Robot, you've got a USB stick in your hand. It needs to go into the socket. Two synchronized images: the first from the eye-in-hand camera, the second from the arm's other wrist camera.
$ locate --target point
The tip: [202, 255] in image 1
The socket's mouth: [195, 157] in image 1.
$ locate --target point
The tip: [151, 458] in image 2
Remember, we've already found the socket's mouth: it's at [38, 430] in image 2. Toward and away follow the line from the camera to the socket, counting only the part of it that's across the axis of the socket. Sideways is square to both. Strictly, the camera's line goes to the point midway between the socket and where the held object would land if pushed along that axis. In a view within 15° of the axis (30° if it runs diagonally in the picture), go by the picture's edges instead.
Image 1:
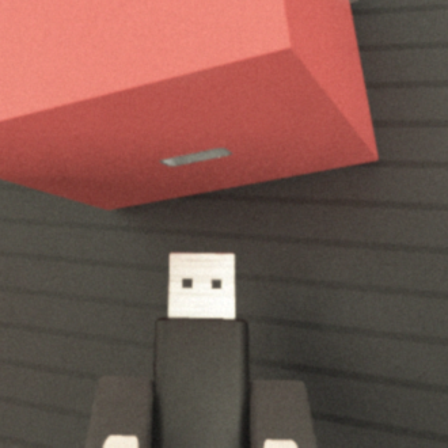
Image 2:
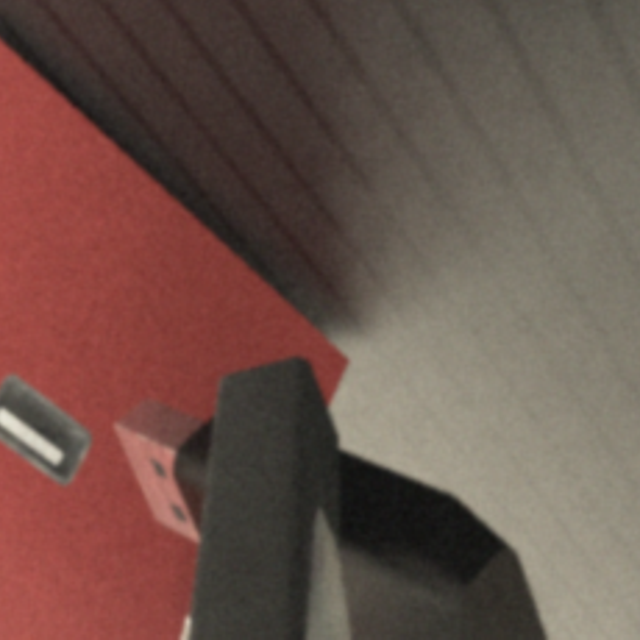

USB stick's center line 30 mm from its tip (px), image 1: [200, 429]
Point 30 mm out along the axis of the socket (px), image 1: [212, 315]
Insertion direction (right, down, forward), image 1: [-0.09, -0.95, 0.31]
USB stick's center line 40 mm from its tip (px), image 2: [456, 606]
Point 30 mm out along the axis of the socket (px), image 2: [221, 468]
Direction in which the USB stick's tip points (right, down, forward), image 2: [-0.65, -0.03, 0.76]
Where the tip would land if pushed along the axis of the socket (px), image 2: [41, 435]
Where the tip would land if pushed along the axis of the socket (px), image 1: [192, 157]

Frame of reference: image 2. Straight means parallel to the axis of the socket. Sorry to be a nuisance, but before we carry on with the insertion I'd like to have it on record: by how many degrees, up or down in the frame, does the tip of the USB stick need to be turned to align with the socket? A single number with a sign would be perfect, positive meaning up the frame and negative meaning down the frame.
-8.7°

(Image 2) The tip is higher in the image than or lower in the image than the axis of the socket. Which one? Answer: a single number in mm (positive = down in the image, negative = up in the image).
+0.4

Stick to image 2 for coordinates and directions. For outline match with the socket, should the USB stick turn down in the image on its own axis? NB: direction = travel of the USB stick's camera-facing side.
Yes

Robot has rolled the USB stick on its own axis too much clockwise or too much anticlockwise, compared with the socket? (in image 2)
clockwise

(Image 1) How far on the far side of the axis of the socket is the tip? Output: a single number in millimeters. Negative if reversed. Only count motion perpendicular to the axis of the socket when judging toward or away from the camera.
0.0
